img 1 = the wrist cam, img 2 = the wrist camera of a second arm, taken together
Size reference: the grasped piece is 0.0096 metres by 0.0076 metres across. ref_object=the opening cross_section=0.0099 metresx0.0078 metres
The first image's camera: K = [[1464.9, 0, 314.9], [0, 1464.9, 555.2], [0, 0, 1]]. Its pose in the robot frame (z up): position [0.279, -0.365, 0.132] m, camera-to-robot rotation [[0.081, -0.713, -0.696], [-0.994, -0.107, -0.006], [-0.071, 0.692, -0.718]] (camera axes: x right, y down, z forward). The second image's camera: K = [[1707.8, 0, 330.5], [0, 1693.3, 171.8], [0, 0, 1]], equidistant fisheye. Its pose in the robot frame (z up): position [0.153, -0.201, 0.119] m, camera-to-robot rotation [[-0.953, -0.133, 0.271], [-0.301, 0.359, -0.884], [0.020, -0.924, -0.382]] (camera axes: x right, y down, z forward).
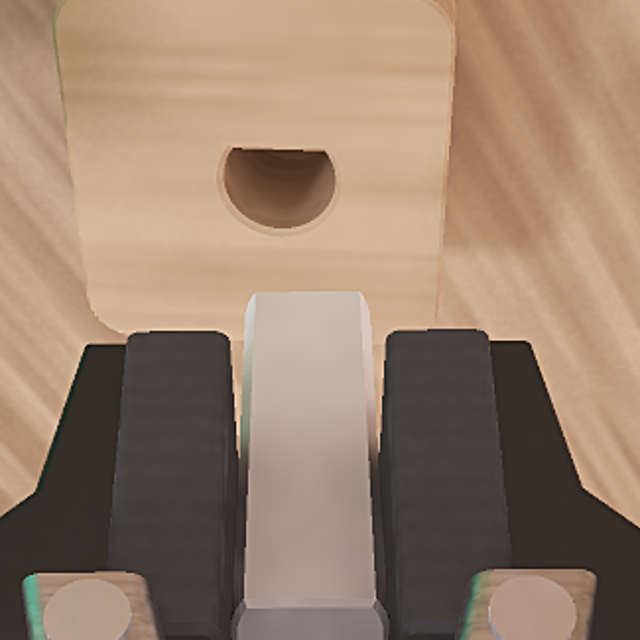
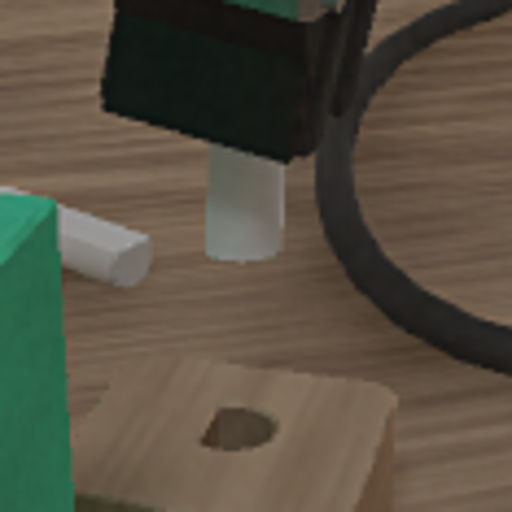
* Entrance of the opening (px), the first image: (278, 182)
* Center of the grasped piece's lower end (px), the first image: (307, 319)
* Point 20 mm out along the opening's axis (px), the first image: (256, 313)
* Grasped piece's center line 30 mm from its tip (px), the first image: (309, 597)
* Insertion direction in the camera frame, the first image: [0.07, -0.69, 0.72]
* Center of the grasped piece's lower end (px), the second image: (239, 249)
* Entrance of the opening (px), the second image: (232, 425)
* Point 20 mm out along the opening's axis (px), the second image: (231, 270)
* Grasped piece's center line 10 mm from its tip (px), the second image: (241, 164)
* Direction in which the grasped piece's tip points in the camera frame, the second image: [-0.03, 0.95, 0.31]
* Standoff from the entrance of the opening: 20.8 mm
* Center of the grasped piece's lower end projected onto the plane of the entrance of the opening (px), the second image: (240, 408)
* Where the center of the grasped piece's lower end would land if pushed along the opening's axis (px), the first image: (325, 181)
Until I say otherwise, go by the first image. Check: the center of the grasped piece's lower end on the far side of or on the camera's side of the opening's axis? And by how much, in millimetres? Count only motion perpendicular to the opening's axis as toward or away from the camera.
Camera's side, 0.8 mm
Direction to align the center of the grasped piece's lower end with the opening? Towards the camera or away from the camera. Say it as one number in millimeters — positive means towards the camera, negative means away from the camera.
-0.8
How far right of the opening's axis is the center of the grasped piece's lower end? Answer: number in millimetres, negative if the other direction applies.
4.0
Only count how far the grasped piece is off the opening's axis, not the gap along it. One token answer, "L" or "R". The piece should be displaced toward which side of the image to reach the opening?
L
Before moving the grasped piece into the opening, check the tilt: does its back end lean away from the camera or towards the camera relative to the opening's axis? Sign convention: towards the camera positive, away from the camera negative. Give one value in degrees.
1
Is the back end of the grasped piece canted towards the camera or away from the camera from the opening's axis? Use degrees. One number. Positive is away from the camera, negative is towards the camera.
-1
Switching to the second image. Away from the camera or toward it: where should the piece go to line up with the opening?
Toward it
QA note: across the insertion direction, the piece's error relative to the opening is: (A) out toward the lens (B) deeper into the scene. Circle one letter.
B
